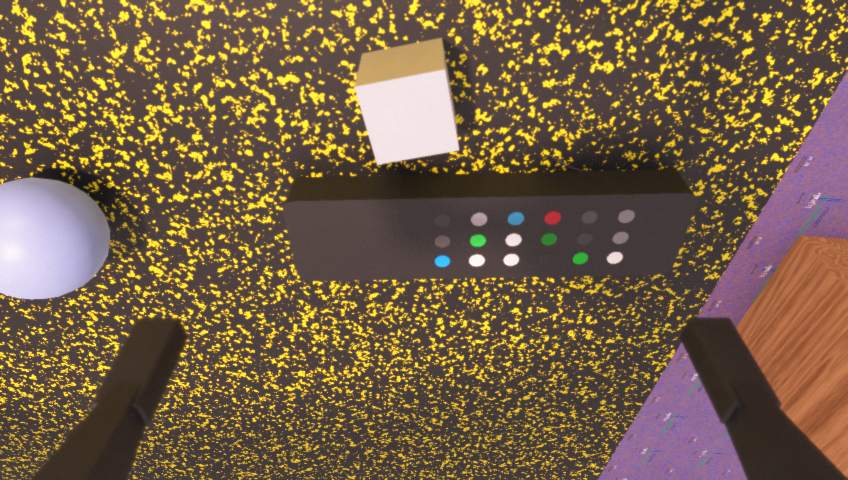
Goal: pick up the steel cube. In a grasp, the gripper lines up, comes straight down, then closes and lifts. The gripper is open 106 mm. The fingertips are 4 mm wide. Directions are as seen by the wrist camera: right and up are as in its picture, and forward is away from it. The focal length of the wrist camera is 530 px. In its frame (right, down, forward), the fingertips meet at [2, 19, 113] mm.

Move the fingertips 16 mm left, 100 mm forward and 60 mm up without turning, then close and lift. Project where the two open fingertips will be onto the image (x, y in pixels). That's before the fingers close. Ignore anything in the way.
[257, 136] and [521, 137]

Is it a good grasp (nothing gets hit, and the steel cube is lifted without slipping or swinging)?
No

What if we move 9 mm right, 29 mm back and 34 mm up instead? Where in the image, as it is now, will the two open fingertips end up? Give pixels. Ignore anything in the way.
[160, 140] and [831, 142]

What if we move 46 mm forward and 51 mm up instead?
[254, 133] and [607, 134]

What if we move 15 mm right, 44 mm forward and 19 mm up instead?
[301, 237] and [659, 237]

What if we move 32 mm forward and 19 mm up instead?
[237, 237] and [626, 237]
